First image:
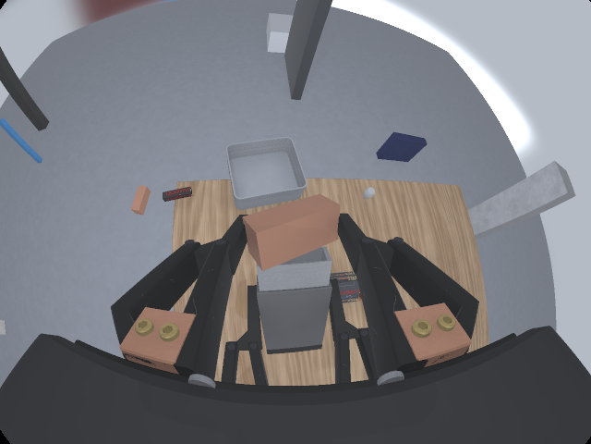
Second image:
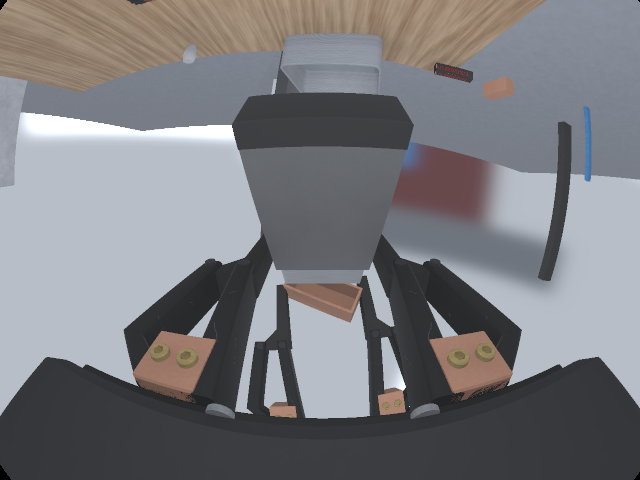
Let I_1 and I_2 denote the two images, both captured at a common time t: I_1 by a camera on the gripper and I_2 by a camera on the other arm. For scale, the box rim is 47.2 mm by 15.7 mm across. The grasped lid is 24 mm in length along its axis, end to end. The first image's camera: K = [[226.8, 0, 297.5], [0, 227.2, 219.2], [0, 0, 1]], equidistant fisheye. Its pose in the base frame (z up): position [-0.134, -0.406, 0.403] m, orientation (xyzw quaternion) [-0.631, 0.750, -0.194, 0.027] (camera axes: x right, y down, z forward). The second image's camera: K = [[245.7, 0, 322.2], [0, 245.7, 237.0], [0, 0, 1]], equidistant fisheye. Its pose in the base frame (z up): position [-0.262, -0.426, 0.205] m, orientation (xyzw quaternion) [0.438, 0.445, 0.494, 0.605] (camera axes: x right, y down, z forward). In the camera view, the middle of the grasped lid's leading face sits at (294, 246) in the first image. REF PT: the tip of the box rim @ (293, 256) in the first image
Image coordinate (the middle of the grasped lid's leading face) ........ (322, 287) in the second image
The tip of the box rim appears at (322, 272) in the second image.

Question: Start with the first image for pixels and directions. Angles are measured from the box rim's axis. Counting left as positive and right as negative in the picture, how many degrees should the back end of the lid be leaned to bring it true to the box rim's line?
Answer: -3°

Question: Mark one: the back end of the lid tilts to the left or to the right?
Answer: left

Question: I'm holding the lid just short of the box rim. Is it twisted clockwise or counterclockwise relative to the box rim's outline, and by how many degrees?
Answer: Counterclockwise, 24 degrees.

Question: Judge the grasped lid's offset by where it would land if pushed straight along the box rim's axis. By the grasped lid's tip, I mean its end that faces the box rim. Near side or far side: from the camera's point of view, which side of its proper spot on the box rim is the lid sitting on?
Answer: Near side

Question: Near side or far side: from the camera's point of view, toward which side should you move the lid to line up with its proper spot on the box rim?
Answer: Far side

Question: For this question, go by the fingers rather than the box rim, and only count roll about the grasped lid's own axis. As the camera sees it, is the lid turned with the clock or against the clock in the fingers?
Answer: against
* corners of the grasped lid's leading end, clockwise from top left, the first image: (249, 252), (319, 226), (338, 239), (262, 271)
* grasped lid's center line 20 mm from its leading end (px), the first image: (293, 216)
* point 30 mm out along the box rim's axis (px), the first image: (293, 214)
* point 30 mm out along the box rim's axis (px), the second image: (322, 290)
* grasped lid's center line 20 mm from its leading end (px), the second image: (323, 297)
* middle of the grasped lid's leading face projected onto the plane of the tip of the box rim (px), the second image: (322, 279)
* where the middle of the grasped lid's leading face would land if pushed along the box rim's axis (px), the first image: (294, 261)
